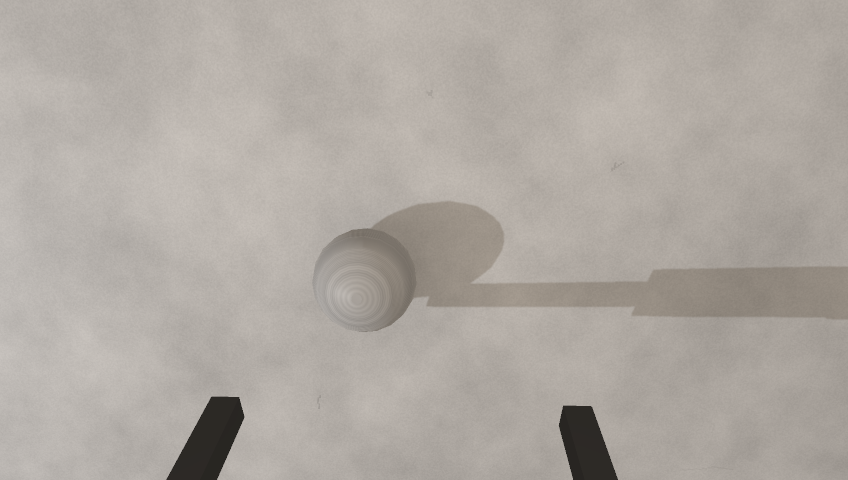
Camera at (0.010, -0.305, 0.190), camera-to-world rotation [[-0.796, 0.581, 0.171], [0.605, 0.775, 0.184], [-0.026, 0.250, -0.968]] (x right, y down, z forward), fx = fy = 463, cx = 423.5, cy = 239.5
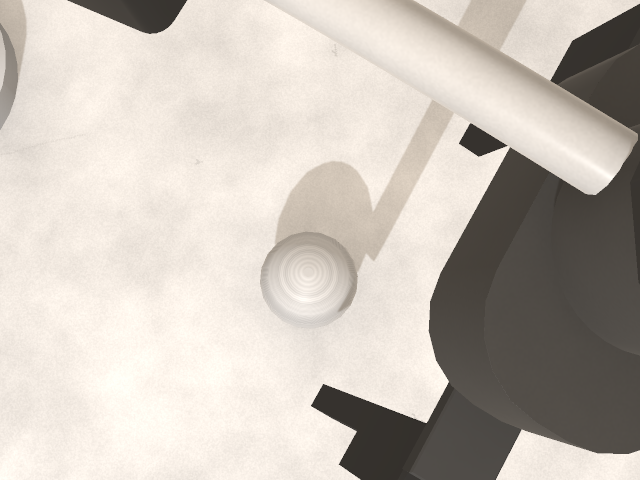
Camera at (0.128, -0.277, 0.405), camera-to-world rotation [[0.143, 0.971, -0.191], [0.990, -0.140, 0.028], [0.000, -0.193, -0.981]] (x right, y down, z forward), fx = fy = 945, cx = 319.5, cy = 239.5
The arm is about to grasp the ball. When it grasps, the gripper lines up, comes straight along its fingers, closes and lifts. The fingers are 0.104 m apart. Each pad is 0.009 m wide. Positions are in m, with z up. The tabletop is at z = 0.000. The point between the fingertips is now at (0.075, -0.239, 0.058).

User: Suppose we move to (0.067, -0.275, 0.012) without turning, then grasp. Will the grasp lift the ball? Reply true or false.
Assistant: true

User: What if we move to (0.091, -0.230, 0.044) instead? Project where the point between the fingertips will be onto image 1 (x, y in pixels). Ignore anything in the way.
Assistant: (380, 426)

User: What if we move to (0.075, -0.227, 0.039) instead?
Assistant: (423, 401)
